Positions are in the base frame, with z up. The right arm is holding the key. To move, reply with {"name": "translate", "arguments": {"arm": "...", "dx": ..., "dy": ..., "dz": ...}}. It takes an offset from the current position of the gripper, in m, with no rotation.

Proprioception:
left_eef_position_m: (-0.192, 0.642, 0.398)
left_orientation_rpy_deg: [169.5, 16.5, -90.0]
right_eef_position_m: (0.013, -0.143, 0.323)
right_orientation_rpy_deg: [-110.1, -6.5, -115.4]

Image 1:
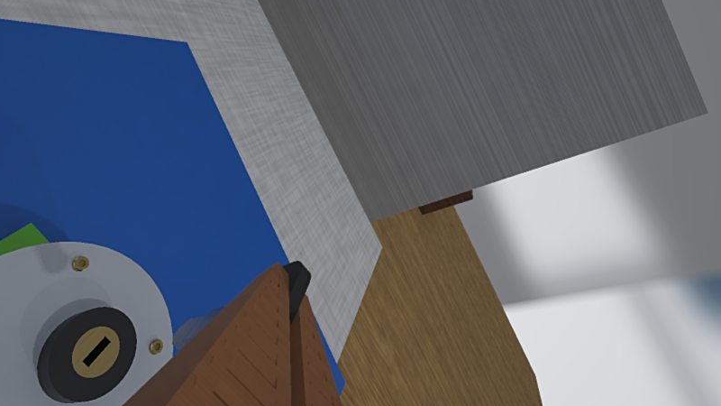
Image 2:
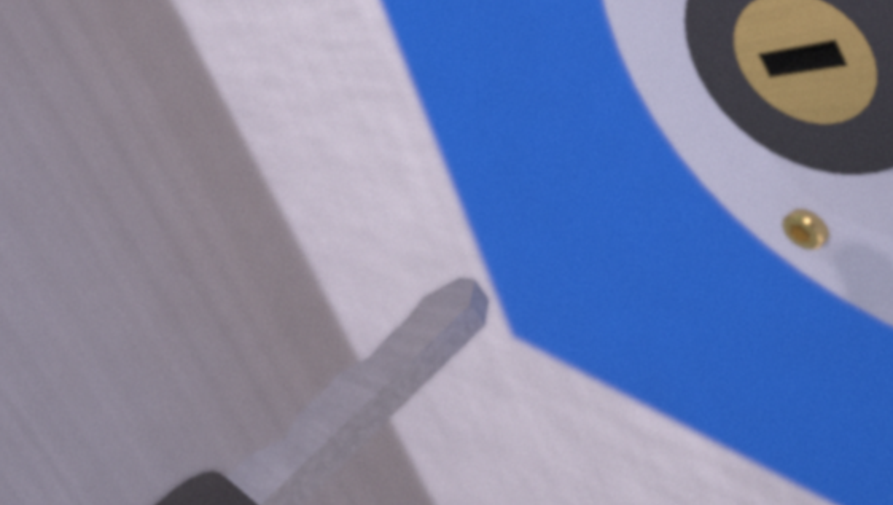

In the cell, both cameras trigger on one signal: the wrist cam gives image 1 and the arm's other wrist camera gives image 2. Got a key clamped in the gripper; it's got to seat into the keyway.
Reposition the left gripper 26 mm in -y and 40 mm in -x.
{"name": "translate", "arguments": {"arm": "left", "dx": -0.040, "dy": -0.026, "dz": 0.000}}
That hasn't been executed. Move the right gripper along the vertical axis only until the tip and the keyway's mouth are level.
{"name": "translate", "arguments": {"arm": "right", "dx": 0.000, "dy": 0.000, "dz": -0.041}}
